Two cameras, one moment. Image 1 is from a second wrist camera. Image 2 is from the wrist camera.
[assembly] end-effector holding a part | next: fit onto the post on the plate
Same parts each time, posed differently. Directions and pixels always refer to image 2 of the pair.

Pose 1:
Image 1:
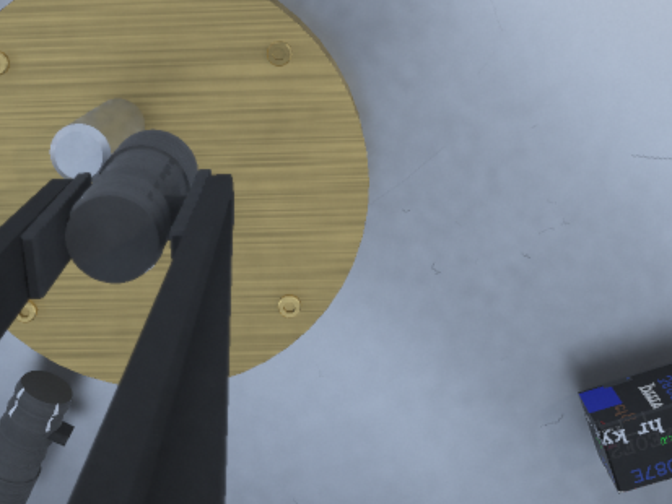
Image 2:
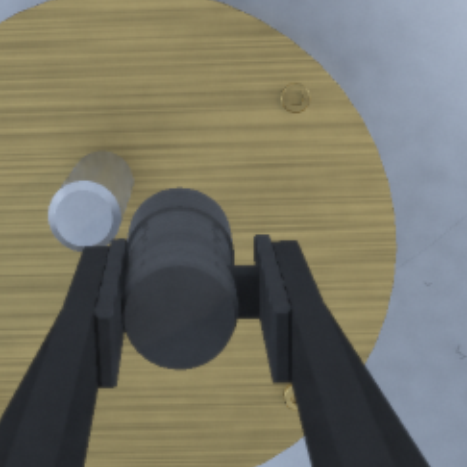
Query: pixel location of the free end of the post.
[83, 218]
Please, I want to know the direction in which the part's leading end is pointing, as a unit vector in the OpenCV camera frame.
[0.03, -0.28, 0.96]
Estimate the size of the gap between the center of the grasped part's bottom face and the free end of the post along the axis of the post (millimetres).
5

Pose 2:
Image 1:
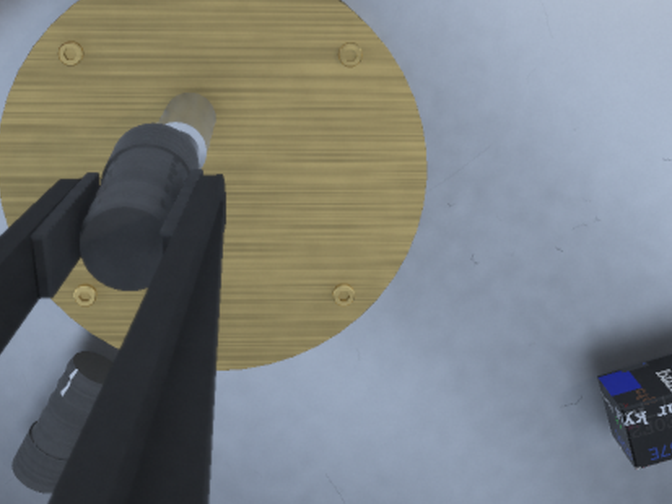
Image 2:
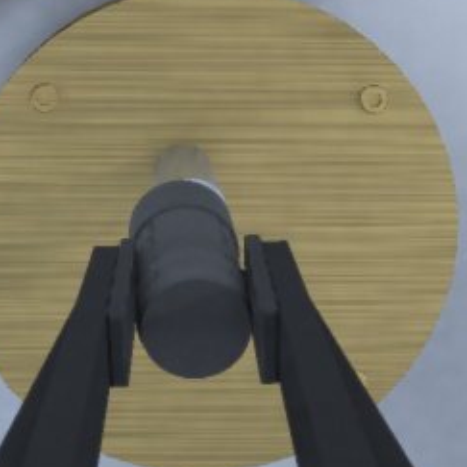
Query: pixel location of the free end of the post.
[192, 215]
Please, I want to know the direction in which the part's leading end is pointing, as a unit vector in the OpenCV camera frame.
[-0.03, -0.36, 0.93]
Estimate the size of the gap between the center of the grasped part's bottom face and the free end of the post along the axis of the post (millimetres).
11

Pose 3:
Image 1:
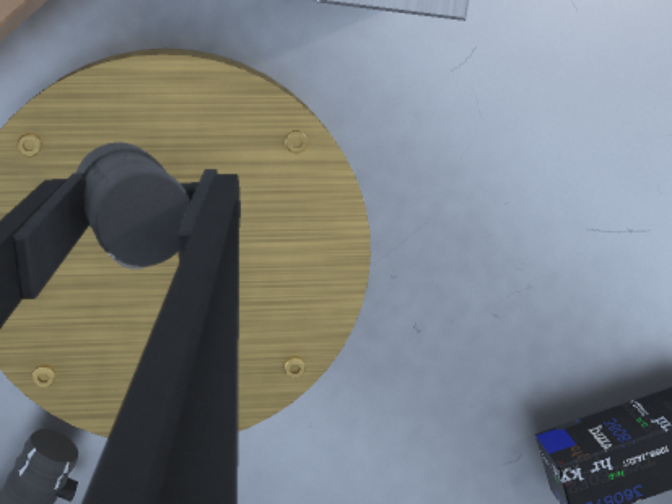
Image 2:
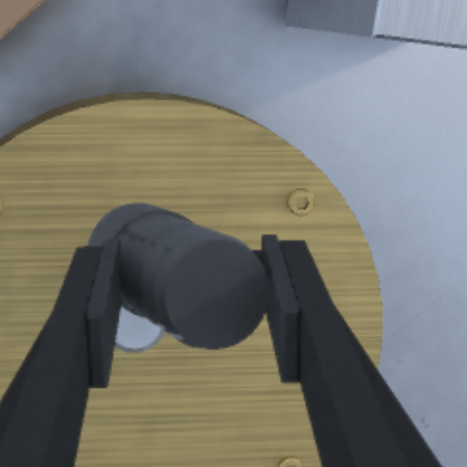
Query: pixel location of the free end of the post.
[135, 323]
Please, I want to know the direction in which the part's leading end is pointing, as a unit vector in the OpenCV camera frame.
[-0.29, -0.13, 0.95]
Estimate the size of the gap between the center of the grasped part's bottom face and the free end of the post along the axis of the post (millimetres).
17

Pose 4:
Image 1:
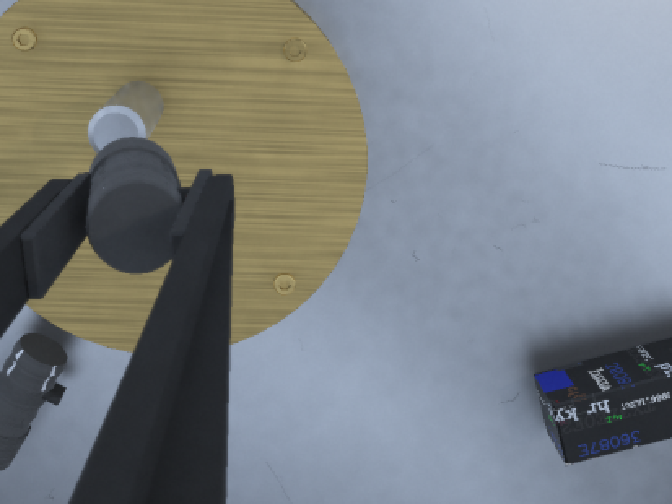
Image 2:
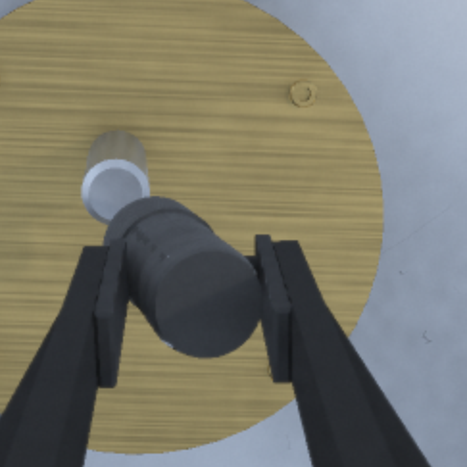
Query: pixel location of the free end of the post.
[115, 194]
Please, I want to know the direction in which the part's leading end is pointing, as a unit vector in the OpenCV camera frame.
[-0.19, -0.19, 0.96]
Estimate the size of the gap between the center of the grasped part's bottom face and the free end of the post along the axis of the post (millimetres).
19
